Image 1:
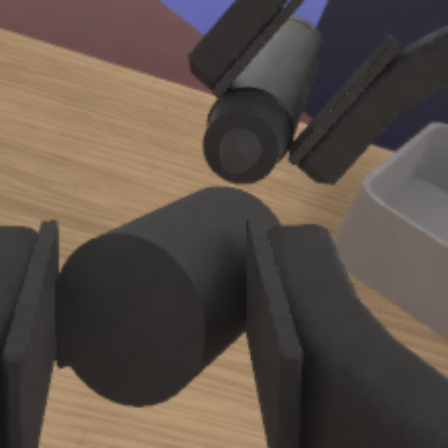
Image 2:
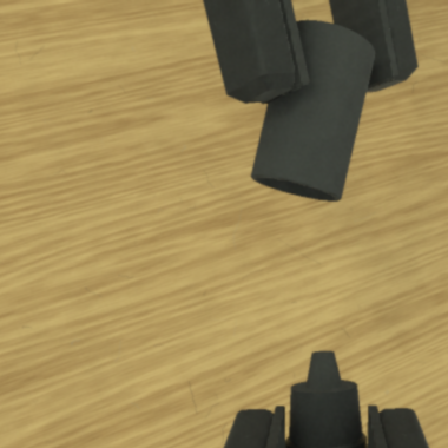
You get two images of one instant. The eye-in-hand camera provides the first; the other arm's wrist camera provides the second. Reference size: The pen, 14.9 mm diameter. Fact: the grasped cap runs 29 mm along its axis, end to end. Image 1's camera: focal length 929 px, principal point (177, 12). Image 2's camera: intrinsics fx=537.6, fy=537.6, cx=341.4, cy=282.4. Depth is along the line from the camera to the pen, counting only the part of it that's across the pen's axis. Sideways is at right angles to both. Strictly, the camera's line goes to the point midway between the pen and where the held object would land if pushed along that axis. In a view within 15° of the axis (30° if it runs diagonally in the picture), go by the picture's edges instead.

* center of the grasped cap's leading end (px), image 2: (296, 189)
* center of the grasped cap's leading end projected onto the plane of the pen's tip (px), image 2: (302, 354)
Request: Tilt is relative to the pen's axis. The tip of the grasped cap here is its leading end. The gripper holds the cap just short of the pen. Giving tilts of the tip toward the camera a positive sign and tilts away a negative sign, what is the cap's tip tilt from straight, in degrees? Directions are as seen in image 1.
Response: -5°
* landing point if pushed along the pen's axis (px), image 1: (260, 168)
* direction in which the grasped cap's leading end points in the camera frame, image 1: [0.41, 0.00, 0.91]
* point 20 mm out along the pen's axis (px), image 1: (210, 207)
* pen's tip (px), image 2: (322, 352)
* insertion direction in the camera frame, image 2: [0.04, 1.00, 0.01]
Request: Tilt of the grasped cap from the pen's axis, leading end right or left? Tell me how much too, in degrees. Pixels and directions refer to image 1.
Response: right, 14°
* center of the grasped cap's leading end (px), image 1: (226, 253)
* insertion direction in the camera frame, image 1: [0.23, -0.19, 0.96]
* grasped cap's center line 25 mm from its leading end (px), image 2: (325, 64)
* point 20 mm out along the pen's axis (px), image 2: (319, 252)
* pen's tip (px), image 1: (233, 161)
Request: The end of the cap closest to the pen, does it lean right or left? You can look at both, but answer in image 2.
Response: It leans left.
